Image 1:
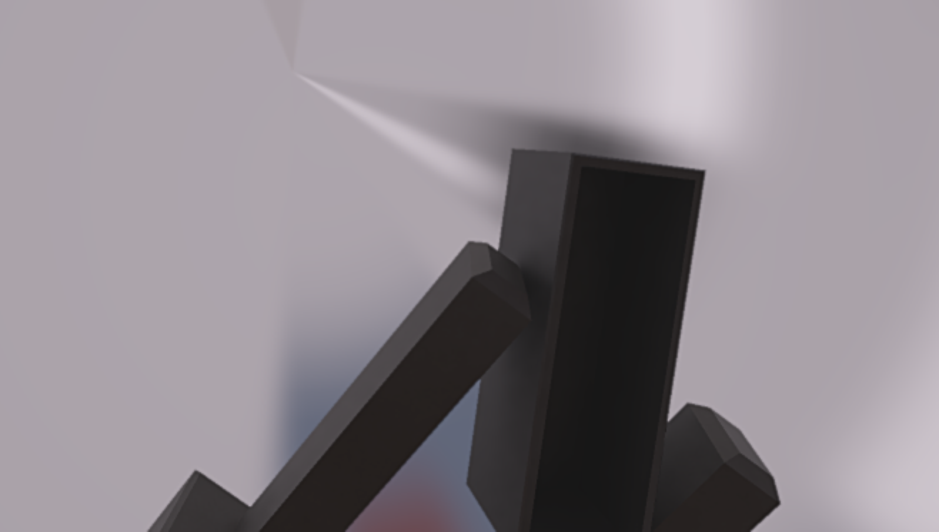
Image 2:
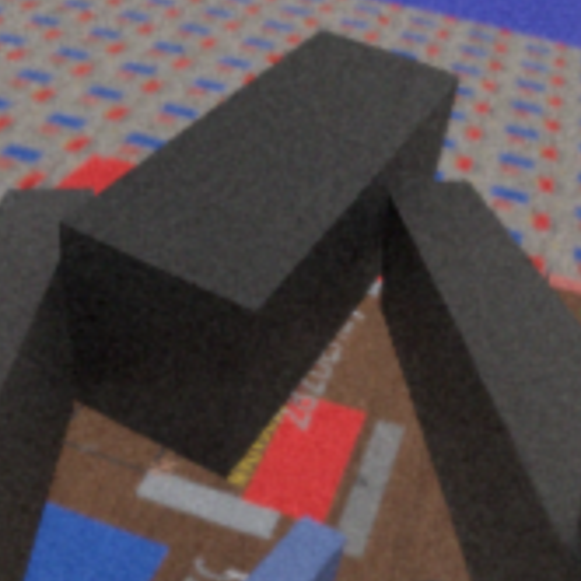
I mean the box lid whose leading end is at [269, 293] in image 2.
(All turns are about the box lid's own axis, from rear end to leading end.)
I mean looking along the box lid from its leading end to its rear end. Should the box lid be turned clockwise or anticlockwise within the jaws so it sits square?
clockwise
